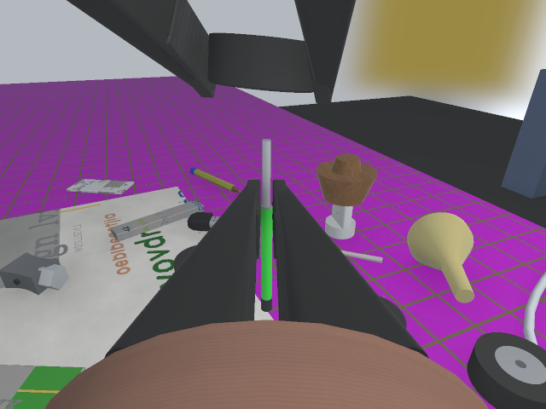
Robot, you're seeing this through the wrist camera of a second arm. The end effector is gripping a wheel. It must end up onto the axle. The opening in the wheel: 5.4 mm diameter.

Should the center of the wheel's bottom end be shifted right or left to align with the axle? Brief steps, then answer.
Lower end at [261, 86], axle at [266, 140]
Gap along the axis ≈ 23.0 mm
Pushed straight on, it lands at [262, 139]
Its miss has a component of 4.2 px left
Scale that way ≈ 2.21 px/mm
Offset = 4.2 / 2.21 = 1.9 mm
Answer: Right
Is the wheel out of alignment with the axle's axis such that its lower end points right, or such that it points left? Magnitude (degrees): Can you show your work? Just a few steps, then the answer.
Lower end at [261, 86]
10 mm back along its center line: [264, 61]
If it were straight, that would be at [261, 61]
The difference has a component of 2.2 px right
At about 2.43 px/mm, that's 2.2 / 2.43 = 0.9 mm
Its top leans asin(0.9 / 10) = 5° that way, so its lower end points left
Answer: Left, 5 deg
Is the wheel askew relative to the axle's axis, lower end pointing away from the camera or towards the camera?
Towards
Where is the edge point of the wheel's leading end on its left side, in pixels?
[208, 81]
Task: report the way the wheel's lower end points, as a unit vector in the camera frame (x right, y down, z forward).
[-0.09, 0.92, 0.38]
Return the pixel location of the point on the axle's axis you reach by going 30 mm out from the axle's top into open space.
[266, 69]
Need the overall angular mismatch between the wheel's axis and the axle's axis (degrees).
7 deg
